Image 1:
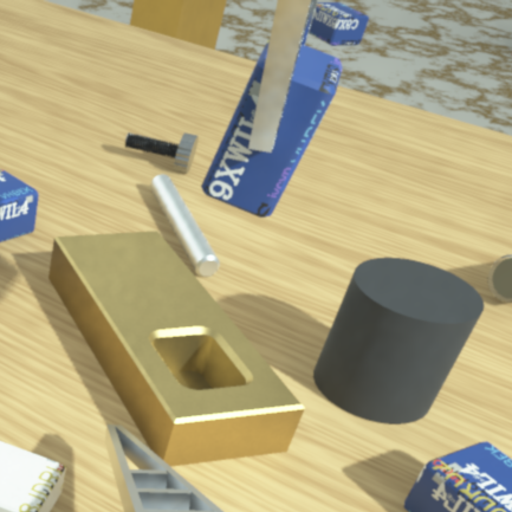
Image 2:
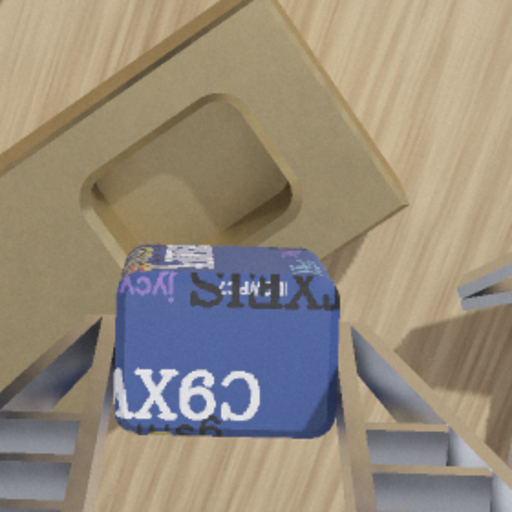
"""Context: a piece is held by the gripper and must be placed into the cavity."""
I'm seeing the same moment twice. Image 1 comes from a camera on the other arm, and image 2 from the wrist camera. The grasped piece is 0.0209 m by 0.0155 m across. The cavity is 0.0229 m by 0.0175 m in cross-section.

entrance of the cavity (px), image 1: [199, 356]
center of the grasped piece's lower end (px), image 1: [240, 188]
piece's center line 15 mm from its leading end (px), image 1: [273, 121]
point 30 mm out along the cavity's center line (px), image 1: [231, 249]
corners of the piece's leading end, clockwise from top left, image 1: [218, 160], [276, 183], [264, 219], [202, 193]
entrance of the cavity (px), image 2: [190, 198]
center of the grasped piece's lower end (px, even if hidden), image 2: [221, 317]
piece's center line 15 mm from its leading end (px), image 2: [224, 337]
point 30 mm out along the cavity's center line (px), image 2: [188, 261]
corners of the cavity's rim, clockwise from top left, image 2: [78, 193], [225, 92], [302, 203], [157, 301]
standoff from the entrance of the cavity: 45.7 mm
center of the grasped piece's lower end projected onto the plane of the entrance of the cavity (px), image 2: [220, 212]
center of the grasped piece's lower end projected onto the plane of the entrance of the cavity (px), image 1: [189, 362]
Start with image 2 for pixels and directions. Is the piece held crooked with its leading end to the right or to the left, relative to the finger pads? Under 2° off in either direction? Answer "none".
none
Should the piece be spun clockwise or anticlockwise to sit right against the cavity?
anticlockwise
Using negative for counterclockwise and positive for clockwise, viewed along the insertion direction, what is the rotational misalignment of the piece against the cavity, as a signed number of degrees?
+36°
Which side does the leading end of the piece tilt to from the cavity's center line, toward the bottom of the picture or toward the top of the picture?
down
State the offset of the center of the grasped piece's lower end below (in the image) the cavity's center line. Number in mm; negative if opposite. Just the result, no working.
1.8
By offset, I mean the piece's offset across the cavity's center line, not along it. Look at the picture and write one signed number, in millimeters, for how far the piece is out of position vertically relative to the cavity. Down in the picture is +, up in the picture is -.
+1.8 mm
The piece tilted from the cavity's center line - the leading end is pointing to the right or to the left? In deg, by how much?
1° left
